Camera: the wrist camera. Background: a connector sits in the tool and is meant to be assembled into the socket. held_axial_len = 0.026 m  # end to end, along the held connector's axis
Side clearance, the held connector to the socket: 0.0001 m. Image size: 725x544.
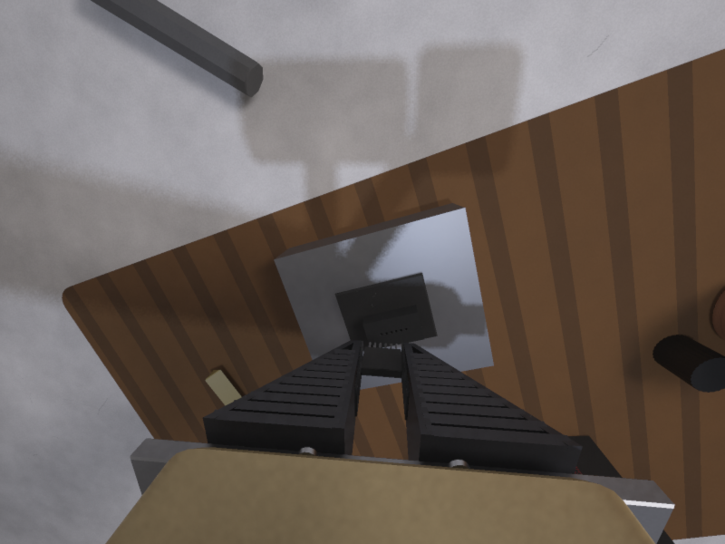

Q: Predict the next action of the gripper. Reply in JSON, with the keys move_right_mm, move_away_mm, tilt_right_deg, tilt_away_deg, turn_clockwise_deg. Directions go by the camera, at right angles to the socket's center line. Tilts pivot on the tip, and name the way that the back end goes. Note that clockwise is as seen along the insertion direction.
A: {"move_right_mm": 5.4, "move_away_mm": -2.5, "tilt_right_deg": 1, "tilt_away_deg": 7, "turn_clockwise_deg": -16}
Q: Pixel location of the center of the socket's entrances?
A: [393, 331]
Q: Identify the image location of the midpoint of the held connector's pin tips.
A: [383, 343]
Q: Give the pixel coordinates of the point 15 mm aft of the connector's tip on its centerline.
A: [382, 359]
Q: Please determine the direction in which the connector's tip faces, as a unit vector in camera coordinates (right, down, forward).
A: [0.12, -0.18, 0.98]
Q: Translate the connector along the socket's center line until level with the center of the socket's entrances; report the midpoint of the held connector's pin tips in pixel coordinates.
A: [383, 336]
